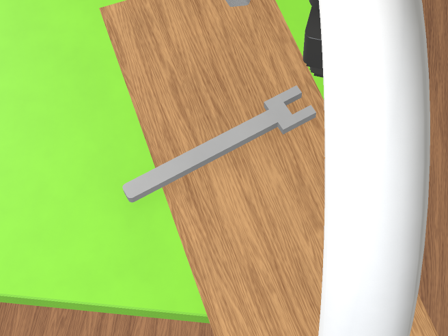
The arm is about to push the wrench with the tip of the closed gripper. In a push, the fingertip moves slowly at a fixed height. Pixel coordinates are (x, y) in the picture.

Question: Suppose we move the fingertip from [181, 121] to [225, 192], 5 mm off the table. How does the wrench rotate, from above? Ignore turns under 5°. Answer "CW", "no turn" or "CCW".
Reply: CCW
